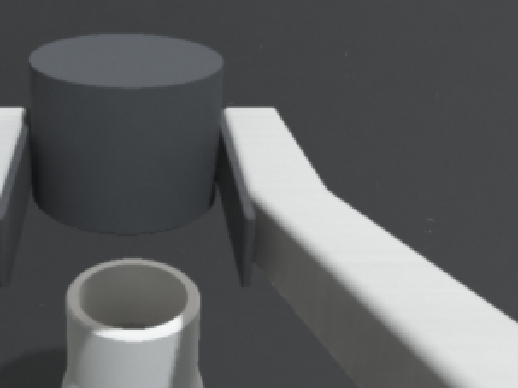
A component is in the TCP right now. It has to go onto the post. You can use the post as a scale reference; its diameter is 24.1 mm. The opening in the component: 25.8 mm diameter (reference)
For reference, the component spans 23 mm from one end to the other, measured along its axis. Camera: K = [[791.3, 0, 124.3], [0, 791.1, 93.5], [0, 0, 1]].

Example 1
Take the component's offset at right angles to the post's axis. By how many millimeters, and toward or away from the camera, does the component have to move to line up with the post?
2.4 mm away from the camera.

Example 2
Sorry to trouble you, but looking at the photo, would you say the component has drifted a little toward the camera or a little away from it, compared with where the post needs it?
toward

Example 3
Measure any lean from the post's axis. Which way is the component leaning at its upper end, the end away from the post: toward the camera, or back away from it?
Back away from it

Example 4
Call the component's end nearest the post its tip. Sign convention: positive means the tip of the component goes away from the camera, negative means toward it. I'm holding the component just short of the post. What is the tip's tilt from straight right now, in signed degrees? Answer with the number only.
-3

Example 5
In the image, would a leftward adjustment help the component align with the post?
No
